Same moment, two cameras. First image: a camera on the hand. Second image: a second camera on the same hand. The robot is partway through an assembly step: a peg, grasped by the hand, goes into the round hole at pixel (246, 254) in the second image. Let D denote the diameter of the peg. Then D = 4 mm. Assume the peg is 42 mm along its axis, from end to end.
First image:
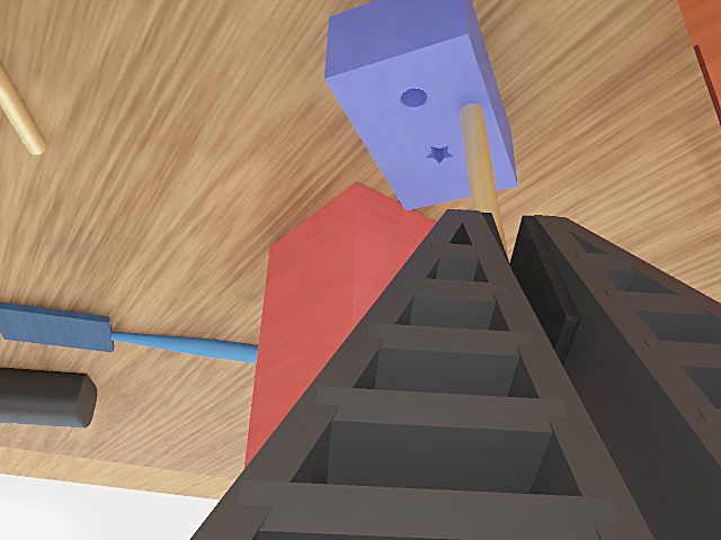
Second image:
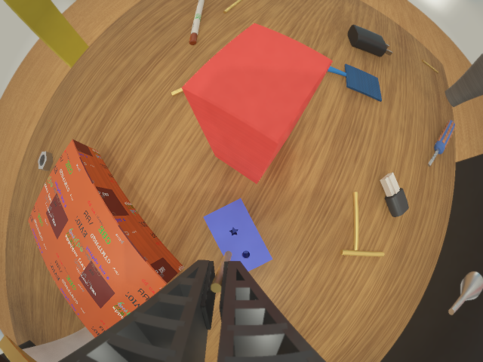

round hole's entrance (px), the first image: (413, 99)
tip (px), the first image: (471, 112)
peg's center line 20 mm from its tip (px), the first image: (485, 202)
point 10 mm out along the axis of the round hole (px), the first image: (414, 144)
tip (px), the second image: (228, 254)
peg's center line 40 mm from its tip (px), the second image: (217, 285)
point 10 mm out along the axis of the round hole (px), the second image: (246, 258)
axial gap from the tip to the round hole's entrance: 0.15 cm
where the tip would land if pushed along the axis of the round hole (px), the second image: (228, 253)
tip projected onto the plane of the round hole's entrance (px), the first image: (470, 106)
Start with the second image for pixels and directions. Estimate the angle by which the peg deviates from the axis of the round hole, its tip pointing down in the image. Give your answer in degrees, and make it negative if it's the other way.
-4
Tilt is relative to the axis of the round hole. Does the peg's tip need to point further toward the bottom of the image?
Yes
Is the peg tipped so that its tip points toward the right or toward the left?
Its tip points toward the right.
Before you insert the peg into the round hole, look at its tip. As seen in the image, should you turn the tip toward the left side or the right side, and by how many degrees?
The left side, 2 degrees
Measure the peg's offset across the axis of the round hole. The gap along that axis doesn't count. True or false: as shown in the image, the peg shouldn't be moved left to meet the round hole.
True
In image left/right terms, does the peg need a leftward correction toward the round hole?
No
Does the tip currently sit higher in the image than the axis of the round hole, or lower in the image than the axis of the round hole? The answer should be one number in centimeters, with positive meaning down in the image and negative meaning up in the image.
-0.05
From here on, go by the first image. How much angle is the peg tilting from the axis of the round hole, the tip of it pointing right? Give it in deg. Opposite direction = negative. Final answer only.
-3
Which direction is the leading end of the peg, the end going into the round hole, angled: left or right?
left
